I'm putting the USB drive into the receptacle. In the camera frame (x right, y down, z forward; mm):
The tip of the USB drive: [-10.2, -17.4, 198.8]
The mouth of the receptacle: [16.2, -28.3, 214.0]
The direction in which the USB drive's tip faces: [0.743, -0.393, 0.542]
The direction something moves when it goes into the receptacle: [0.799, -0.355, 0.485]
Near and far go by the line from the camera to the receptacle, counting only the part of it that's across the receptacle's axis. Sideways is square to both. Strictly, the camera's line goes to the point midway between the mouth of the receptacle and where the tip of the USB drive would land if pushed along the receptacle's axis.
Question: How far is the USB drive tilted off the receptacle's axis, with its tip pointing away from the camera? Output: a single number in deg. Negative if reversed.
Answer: 4
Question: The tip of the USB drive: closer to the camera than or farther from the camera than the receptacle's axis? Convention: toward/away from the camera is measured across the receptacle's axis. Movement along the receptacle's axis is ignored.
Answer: Farther
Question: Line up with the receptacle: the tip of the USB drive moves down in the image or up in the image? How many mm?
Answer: Down, 1 mm
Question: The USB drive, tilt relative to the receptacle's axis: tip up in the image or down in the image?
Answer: Up
